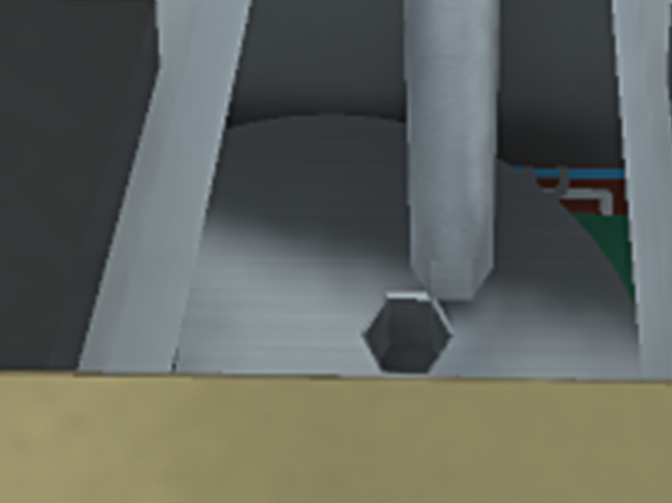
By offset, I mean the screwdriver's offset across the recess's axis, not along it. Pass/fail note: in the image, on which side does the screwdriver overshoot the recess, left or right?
Right
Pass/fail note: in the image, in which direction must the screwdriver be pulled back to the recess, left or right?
Left
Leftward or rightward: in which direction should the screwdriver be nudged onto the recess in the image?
Leftward
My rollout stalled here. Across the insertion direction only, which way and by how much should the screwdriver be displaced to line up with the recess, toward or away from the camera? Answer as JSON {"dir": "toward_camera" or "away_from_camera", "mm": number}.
{"dir": "toward_camera", "mm": 6.6}
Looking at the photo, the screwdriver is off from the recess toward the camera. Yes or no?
No
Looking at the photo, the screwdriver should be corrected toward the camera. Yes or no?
Yes
